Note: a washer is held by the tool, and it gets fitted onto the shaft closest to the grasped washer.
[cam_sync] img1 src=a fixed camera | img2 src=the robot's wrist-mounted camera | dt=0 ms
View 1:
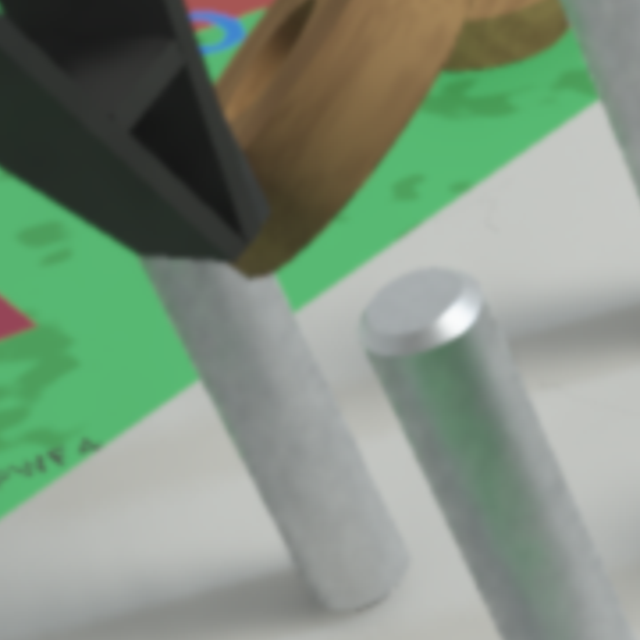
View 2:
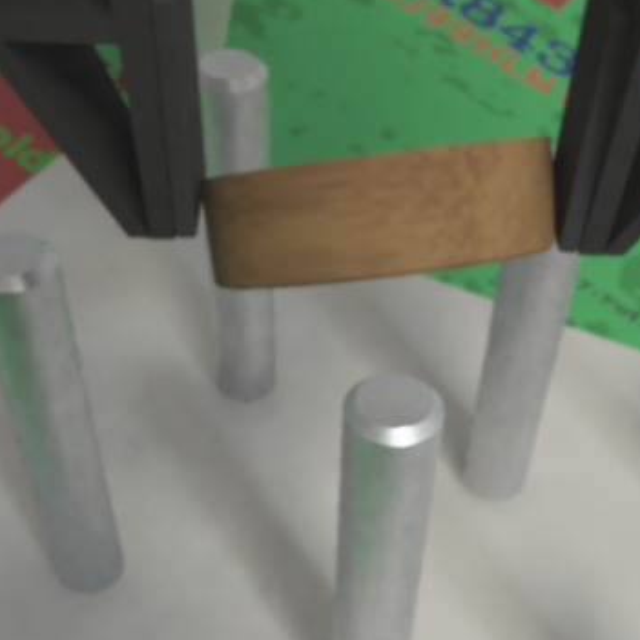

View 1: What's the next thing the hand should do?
Swing the washer's back end 29° to the right and 18° nearer to the camera, pivoting on its leading end. Move the washer 1.5 mm to the left and 4.2 mm further from the camera. Then slide it straight on.
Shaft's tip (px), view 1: (414, 300)
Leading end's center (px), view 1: (360, 124)
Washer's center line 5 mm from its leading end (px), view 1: (294, 76)
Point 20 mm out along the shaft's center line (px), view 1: (302, 54)
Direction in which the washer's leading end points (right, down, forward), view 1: [0.76, 0.54, 0.36]
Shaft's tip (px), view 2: (394, 400)
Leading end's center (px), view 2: (383, 265)
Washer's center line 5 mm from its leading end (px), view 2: (375, 189)
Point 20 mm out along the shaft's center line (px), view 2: (414, 185)
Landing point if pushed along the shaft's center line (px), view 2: (371, 432)
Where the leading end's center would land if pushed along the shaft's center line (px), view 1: (450, 324)
